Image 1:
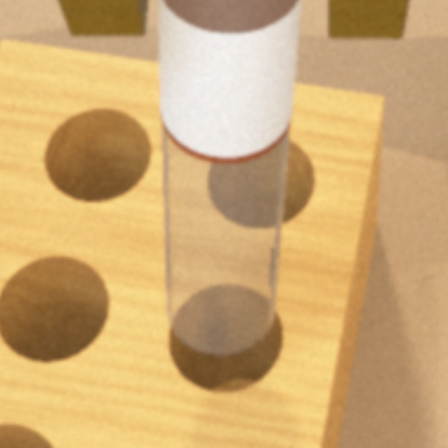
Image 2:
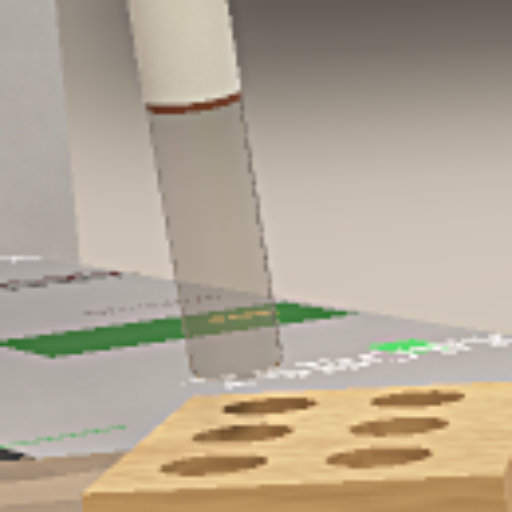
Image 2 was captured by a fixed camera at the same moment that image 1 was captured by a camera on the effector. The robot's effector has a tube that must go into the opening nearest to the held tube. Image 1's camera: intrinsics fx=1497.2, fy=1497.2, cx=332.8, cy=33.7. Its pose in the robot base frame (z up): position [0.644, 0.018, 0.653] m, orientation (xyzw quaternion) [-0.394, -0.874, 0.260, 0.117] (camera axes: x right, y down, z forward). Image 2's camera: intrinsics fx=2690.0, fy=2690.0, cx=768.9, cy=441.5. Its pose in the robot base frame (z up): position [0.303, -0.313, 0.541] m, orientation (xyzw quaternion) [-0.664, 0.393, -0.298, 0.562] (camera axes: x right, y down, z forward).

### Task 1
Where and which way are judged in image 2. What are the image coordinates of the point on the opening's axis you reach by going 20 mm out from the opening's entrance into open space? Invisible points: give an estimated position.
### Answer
[231, 300]

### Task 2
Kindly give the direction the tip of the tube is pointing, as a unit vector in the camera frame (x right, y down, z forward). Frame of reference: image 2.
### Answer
[0.09, 0.94, 0.33]

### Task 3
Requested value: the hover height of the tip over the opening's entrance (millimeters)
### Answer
9.7

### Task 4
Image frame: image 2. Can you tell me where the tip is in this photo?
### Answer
[237, 369]

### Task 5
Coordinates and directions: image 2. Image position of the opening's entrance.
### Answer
[243, 433]

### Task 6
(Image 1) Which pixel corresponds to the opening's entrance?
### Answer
[225, 337]

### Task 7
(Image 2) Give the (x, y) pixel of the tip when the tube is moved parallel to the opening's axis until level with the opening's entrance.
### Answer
[243, 433]

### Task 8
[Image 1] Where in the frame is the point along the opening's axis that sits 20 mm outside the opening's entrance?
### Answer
[215, 273]

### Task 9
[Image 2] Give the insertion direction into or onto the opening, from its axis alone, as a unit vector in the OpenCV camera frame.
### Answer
[0.05, 0.98, 0.19]

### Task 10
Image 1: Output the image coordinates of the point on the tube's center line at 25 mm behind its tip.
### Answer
[224, 194]

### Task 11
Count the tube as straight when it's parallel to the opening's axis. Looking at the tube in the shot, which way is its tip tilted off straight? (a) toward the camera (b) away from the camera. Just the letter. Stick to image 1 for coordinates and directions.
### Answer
a

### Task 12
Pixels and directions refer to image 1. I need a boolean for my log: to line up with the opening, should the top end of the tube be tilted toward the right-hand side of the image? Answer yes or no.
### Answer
no

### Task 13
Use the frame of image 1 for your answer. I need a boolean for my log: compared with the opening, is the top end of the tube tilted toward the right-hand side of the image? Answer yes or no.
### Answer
yes

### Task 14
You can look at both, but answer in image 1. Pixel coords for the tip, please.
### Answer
[220, 309]

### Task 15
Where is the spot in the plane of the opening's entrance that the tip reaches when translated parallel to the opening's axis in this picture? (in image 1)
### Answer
[225, 339]

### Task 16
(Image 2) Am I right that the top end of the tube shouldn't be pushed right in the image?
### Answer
No

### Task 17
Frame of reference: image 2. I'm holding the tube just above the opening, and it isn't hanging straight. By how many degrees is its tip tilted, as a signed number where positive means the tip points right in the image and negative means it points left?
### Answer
4°
